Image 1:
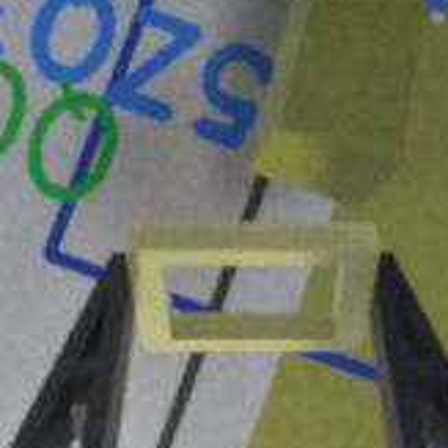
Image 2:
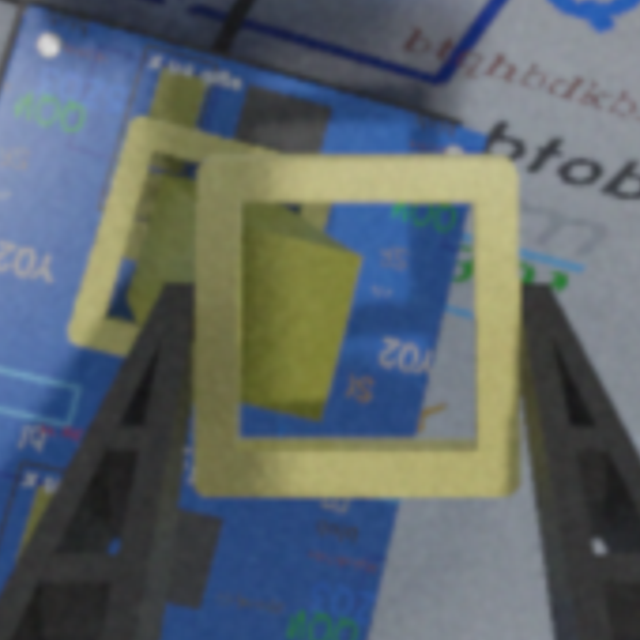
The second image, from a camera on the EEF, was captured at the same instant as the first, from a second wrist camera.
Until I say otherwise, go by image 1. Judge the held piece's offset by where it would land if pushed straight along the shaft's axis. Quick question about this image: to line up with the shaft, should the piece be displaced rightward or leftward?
It should be displaced rightward.

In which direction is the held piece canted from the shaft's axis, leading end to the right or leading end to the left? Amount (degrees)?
13° left

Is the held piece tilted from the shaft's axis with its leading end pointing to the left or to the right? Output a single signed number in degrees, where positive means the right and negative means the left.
-13

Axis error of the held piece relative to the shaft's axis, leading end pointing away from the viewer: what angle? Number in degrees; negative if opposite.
+5

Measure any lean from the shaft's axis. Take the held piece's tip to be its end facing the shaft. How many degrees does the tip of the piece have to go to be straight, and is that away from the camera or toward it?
5°, toward the camera

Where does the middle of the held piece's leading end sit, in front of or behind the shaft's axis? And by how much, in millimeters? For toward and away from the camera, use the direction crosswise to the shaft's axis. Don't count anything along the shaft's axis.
4.1 mm behind

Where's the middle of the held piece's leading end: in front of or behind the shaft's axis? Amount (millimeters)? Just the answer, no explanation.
4.1 mm behind

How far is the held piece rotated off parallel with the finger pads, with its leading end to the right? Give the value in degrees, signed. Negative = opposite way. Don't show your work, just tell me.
0

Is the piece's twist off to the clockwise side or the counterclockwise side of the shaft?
counterclockwise

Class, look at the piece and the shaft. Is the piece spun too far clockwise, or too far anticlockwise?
anticlockwise
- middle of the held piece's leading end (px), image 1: [252, 276]
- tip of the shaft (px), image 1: [321, 167]
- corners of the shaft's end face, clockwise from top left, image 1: [281, 122], [401, 165], [357, 209], [247, 170]
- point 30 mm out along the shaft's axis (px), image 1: [283, 350]
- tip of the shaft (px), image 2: [266, 319]
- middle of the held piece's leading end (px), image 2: [357, 315]
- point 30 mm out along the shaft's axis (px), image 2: [314, 372]
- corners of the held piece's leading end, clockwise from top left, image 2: [201, 153], [512, 153], [517, 481], [197, 481]
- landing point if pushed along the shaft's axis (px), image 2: [322, 287]
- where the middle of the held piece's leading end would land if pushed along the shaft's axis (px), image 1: [278, 167]
